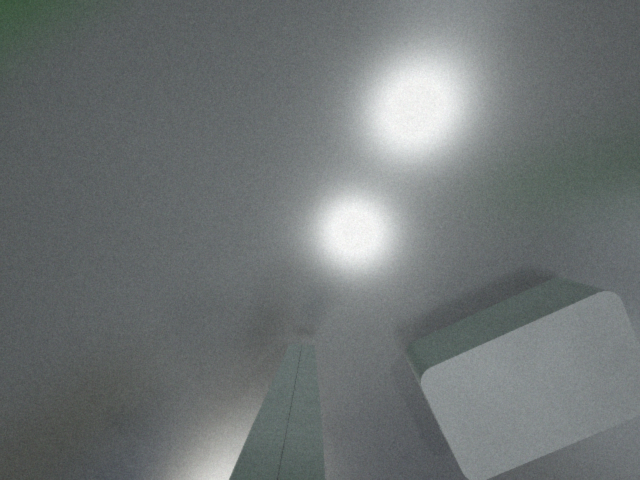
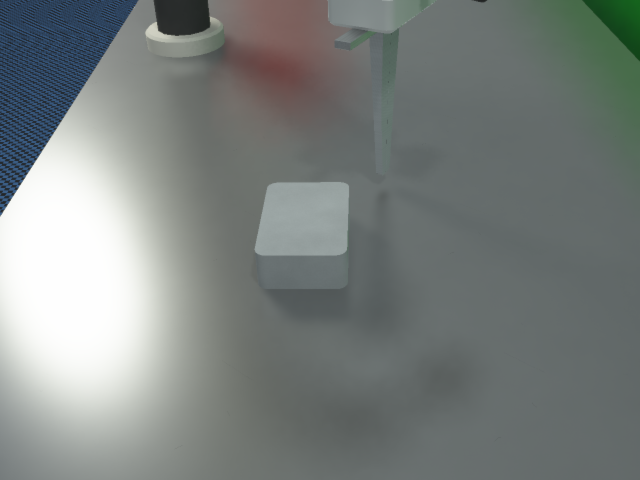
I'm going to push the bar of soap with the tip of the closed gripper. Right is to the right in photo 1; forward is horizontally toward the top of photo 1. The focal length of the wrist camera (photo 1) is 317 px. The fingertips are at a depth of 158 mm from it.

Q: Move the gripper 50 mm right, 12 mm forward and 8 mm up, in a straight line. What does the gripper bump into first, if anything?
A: Nothing
